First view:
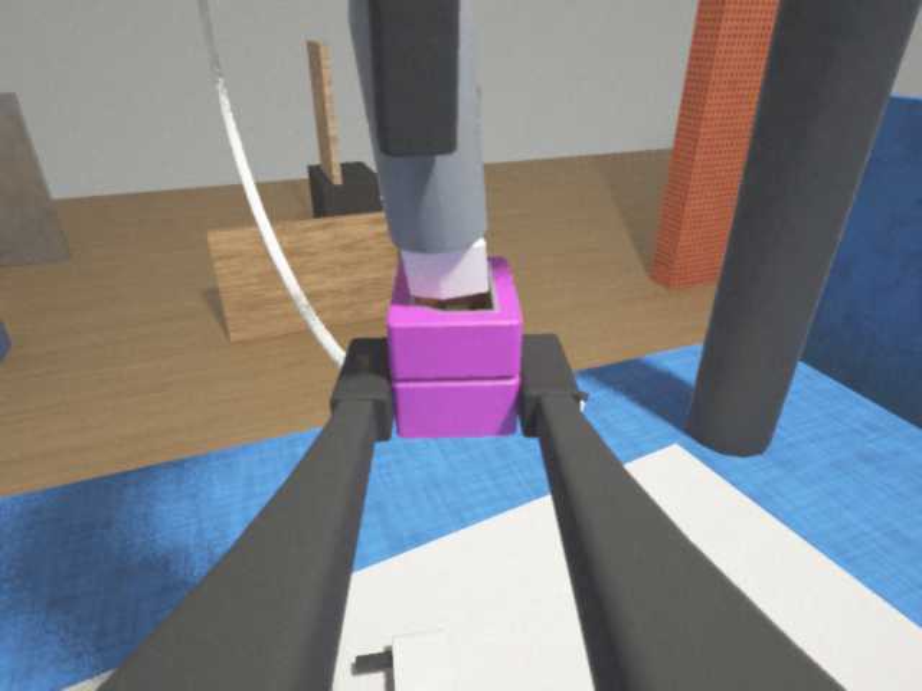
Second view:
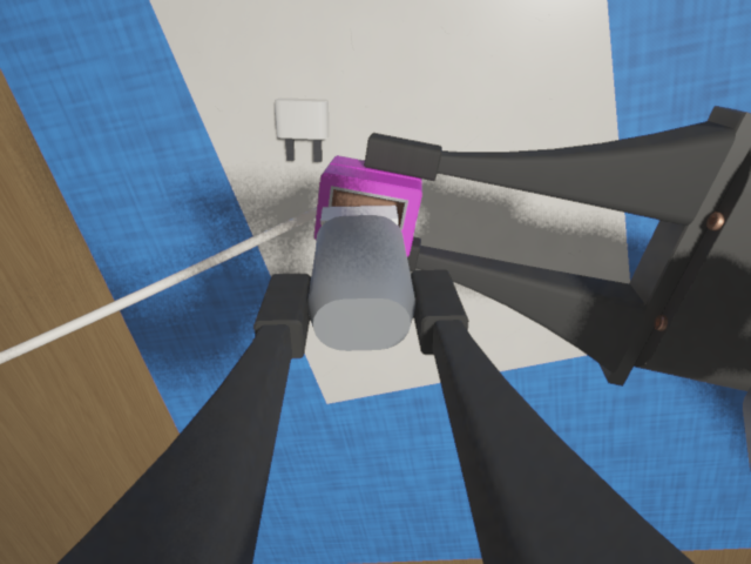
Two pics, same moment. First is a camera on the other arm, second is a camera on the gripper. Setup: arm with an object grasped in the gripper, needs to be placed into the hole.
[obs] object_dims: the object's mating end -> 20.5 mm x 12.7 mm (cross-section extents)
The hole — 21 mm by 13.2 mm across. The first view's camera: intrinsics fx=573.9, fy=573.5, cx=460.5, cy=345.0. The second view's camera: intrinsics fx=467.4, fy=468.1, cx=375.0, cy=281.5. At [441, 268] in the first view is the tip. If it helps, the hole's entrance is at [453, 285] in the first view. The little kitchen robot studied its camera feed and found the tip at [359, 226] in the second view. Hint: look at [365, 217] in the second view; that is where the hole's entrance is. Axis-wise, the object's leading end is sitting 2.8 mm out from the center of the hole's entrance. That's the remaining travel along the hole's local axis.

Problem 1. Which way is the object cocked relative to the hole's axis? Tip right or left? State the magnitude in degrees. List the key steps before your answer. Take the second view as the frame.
Tip at [359, 226]
30 mm back along its center line: [361, 284]
If it were straight, that would be at [344, 272]
The difference has a component of 19.5 px right
At about 4.27 px/mm, that's 19.5 / 4.27 = 4.6 mm
Its rear end leans asin(4.6 / 30) = 9° that way, so its tip points left
Final answer: 9° left
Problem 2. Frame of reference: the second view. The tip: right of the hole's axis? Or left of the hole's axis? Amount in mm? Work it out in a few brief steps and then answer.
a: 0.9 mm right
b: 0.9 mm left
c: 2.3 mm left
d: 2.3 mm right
Tip at [359, 226], hole at [365, 217]
Gap along the axis ≈ 2.8 mm
Pushed straight in, it lands at [360, 223]
Its miss has a component of 3.0 px left
Scale that way ≈ 3.41 px/mm
Offset = 3.0 / 3.41 = 0.9 mm
Final answer: b
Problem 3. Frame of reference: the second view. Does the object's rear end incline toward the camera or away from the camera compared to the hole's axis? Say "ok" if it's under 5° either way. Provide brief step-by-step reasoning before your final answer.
Tip at [359, 226]
30 mm back along its center line: [361, 284]
If it were straight, that would be at [344, 272]
The difference has a component of 6.9 px away from the camera
At about 3.76 px/mm, that's 6.9 / 3.76 = 1.8 mm
Its rear end leans asin(1.8 / 30) = 3° that way, so its tip points toward the camera
Final answer: ok
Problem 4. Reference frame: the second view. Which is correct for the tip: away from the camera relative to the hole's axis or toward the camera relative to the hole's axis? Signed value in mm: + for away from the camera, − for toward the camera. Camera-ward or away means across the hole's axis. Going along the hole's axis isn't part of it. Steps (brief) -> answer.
The second view: tip at [359, 226], hole at [365, 217]
The first view: tip at [441, 268], hole at [453, 285]
Let g be the gap along the axis, d the offset away from the second view's camera, and s the offset to the right in the second view
s ≈ -0.9 mm
In the second view it looks 3.1 mm out along the axis: 0.35 g + 0.94 d + 0.01 s = 3.1
In the first view it looks 3.0 mm out along the axis: 0.92 g + 0.06 d - 0.39 s = 3.0
Solving: g = 2.7 mm, d = 2.3 mm
Final answer: +2.3
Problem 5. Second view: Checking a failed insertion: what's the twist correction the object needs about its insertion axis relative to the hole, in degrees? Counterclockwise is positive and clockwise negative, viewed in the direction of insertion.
-9°
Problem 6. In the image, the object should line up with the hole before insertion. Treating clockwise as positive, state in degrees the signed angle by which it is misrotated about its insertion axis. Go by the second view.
-9°
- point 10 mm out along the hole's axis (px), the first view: [452, 231]
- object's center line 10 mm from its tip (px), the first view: [434, 217]
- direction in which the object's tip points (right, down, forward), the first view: [0.09, 0.79, 0.61]
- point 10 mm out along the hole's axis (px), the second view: [362, 229]
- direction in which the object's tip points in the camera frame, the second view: [-0.04, -0.55, 0.83]
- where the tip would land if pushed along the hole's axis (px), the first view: [441, 283]
